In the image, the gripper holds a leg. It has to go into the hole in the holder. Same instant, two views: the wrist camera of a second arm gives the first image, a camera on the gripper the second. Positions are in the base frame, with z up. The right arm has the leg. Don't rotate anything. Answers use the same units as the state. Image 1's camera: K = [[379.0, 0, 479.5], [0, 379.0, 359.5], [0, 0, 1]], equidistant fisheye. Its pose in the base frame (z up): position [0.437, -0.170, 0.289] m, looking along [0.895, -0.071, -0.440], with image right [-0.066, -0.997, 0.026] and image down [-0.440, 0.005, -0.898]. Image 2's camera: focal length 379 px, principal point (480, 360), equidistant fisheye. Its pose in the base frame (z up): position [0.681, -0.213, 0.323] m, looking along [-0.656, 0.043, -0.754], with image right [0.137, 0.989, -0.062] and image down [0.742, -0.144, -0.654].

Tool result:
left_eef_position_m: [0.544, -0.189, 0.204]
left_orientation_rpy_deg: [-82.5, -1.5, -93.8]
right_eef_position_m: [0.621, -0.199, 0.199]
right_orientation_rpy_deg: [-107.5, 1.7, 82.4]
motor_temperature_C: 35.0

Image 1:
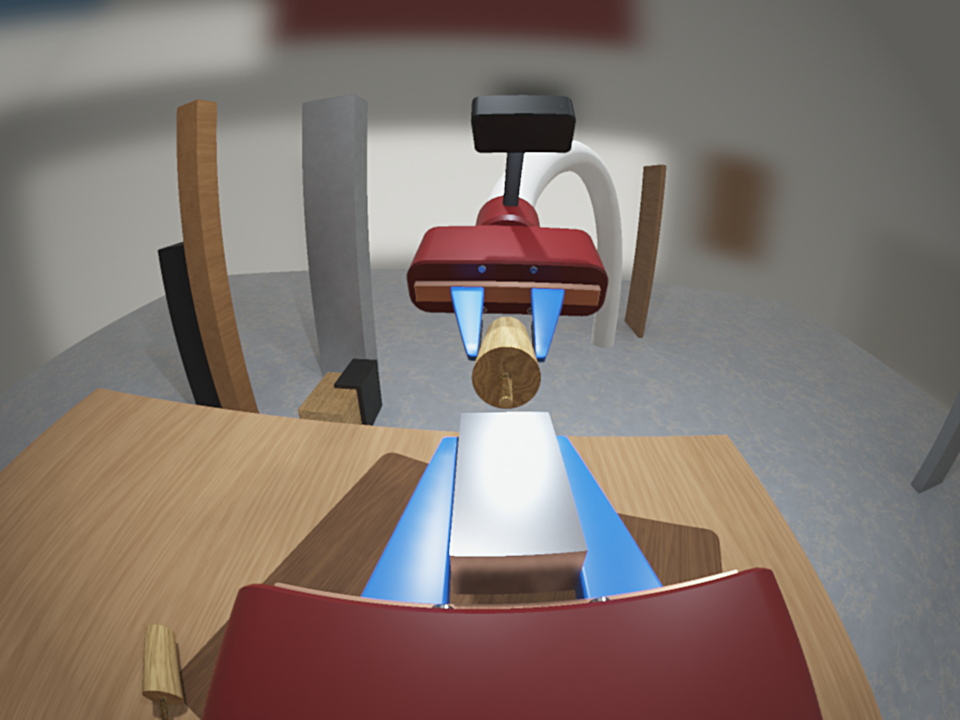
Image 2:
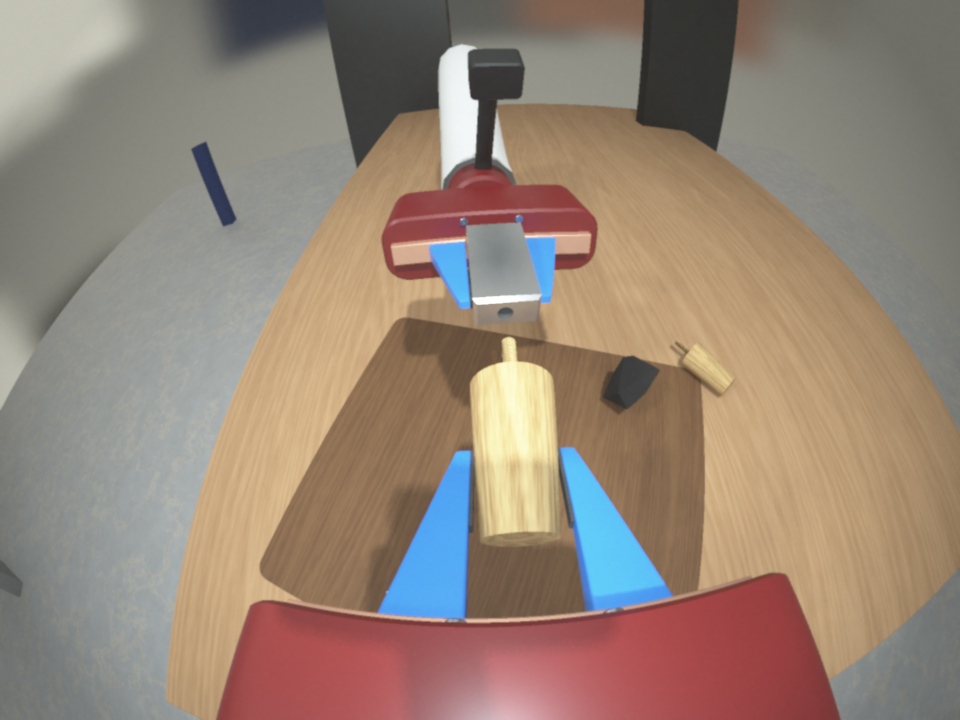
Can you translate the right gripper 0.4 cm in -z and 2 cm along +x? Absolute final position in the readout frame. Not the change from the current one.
[0.641, -0.199, 0.195]
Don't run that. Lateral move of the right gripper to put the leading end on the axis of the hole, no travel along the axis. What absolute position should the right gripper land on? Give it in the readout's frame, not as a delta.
[0.621, -0.198, 0.198]
